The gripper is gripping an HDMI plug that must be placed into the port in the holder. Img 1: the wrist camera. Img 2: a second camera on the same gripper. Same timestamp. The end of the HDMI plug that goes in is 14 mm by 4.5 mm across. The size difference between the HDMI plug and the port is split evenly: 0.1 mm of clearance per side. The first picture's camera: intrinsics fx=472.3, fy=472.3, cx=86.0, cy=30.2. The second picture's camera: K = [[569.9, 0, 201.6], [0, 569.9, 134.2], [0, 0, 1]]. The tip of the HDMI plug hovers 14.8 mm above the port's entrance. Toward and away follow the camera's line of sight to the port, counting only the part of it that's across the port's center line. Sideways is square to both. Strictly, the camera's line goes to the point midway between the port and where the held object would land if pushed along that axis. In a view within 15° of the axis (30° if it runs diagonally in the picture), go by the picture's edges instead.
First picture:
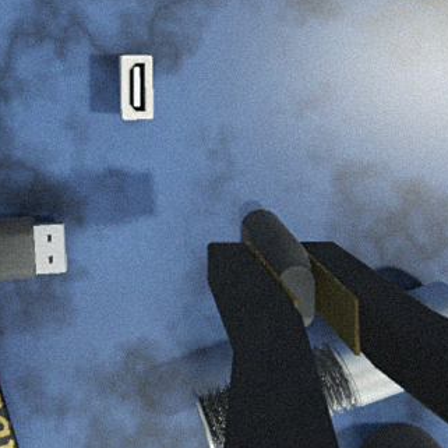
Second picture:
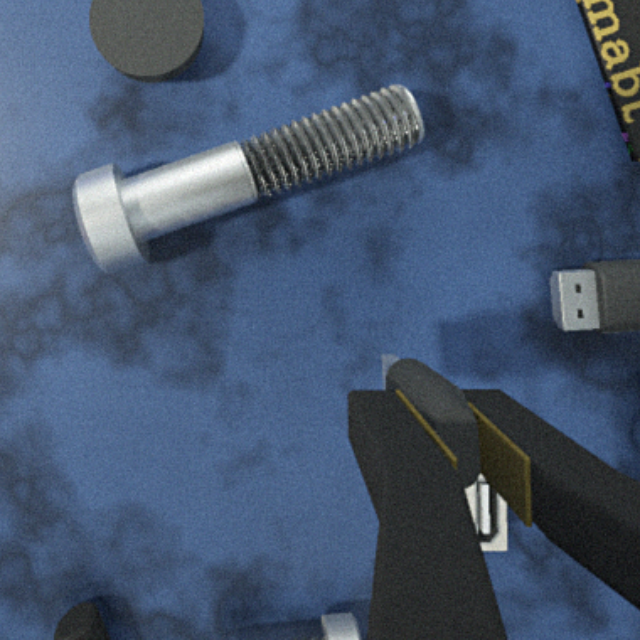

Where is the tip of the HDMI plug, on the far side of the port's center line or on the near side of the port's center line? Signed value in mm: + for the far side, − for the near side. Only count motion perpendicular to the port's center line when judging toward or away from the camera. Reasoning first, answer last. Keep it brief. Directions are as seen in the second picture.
Tip at [393, 388], port at [487, 511]
Gap along the axis ≈ 14.8 mm
Pushed straight in, it lands at [372, 363]
Its miss has a component of 187.1 px to the near side
Scale that way ≈ 4.29 px/mm
Offset = 187.1 / 4.29 = 43.6 mm
So: -43.6
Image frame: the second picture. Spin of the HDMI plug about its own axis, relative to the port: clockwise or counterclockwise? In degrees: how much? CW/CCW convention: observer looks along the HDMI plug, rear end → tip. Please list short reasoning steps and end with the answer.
Across its tip, its midline runs from [391, 354] to [394, 423]
Matched to the port, that would run from [391, 354] to [394, 423]
So it's rolled about 0°
So: 0°
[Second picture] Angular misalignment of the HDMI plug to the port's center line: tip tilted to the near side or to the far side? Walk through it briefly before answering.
If it were straight, the HDMI plug would be seen about 27° from end-on
It's seen about 25° from end-on
Its rear end leans 27 - 25 = 2° to the near side, so its tip points to the far side
So: far side
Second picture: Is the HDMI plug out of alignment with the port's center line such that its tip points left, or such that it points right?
left
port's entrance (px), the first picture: [137, 87]
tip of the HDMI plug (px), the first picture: [247, 226]
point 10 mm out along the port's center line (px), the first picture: [141, 90]
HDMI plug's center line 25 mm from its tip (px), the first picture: [286, 282]
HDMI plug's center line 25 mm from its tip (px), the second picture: [444, 435]
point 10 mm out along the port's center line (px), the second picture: [510, 539]
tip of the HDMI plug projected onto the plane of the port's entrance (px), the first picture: [230, 207]
